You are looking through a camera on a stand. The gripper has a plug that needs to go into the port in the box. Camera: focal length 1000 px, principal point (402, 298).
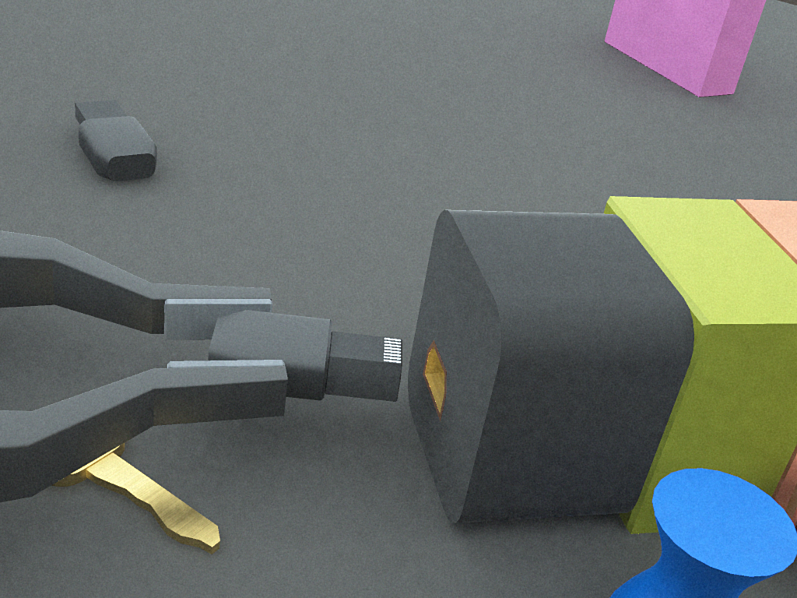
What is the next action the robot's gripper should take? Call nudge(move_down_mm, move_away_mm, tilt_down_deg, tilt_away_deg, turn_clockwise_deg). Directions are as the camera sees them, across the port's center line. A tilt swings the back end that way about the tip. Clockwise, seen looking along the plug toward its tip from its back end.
nudge(2.2, -4.3, 7, -10, 1)
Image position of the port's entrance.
(435, 376)
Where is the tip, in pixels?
(399, 367)
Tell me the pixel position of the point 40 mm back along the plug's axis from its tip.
(217, 347)
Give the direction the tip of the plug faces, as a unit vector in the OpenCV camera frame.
[0.99, 0.11, 0.07]
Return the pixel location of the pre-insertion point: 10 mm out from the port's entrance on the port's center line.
(391, 377)
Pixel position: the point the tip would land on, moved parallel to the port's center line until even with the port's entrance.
(430, 366)
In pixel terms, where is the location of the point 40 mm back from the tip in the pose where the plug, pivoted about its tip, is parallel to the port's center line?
(216, 370)
